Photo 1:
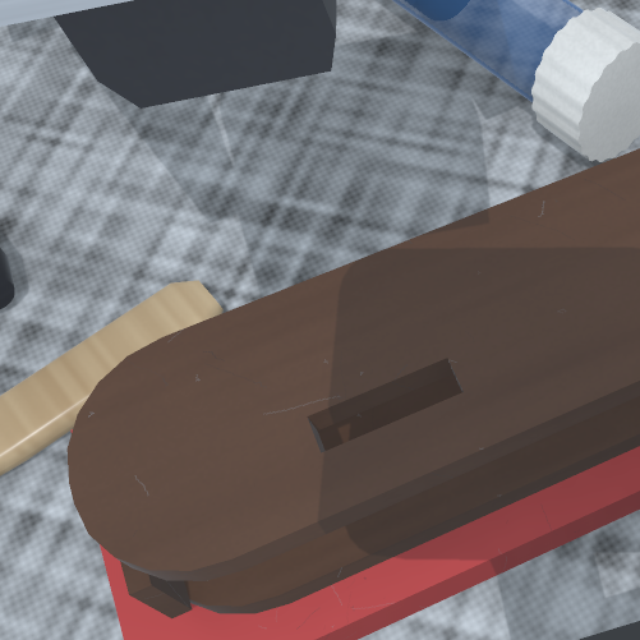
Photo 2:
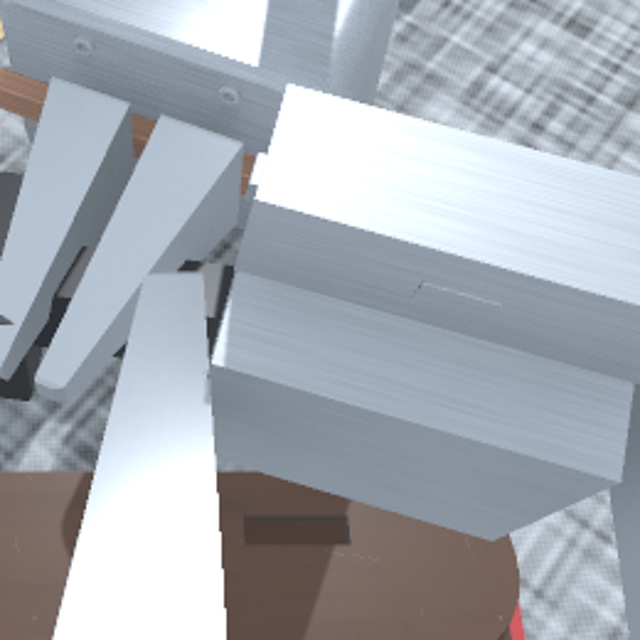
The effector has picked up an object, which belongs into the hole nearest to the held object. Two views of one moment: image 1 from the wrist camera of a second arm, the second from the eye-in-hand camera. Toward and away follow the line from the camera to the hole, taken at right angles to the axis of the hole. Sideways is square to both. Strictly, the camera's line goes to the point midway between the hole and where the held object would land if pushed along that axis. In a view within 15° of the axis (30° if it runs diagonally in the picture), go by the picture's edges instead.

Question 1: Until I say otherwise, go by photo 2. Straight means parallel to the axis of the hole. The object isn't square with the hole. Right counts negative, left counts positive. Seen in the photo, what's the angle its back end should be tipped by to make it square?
5°
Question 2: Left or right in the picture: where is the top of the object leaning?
Right
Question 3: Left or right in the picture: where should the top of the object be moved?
Left
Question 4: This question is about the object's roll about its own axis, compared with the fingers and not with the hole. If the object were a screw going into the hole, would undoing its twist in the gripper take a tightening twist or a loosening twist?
It would take a loosening twist of 17 degrees.
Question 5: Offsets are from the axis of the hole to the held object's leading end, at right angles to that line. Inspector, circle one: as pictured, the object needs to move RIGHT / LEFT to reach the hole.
Right
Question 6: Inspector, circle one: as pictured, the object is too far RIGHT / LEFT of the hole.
Left
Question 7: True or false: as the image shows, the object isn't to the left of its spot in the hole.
False
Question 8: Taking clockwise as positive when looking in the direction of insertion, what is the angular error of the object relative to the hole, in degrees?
17°
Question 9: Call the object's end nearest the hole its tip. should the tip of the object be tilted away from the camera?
no
